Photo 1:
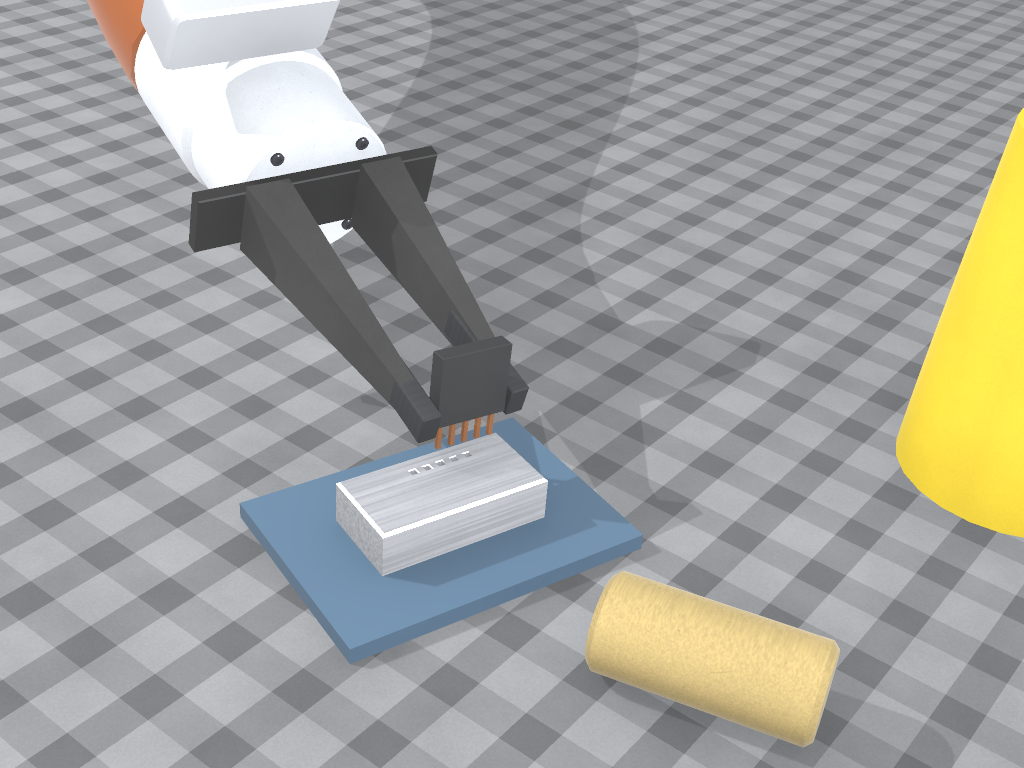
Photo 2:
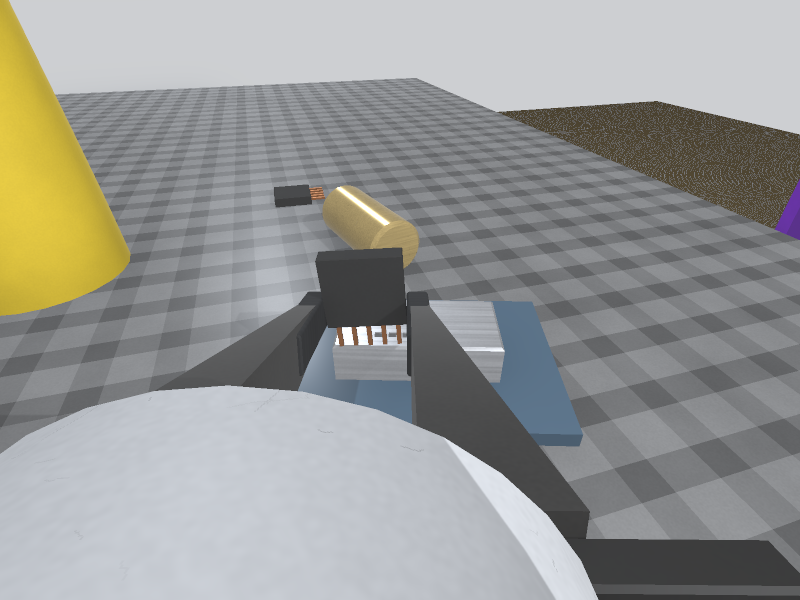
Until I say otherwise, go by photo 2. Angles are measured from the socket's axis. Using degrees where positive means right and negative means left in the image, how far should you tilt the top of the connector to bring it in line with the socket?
3°

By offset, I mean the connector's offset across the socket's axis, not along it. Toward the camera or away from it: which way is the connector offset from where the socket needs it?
Toward

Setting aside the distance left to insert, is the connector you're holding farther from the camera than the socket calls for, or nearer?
Nearer

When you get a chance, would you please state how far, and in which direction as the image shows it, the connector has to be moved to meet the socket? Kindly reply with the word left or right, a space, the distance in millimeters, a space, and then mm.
right 13 mm

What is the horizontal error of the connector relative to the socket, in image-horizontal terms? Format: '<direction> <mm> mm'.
left 13 mm
